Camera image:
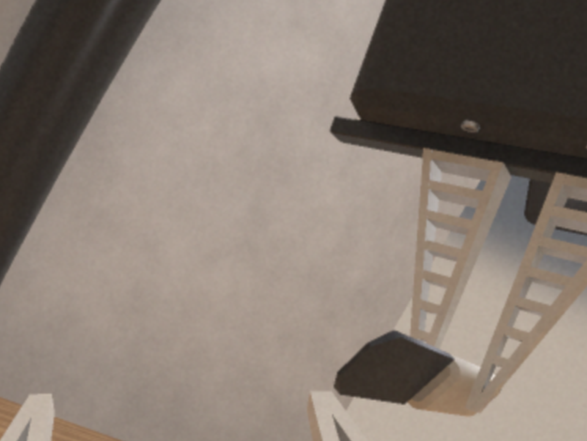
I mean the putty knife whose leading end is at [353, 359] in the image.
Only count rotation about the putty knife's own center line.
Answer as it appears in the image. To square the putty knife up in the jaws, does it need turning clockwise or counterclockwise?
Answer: Counterclockwise
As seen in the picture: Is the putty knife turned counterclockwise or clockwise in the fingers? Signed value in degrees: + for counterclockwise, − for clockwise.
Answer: -26
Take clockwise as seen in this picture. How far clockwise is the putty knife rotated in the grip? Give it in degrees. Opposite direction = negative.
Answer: +26
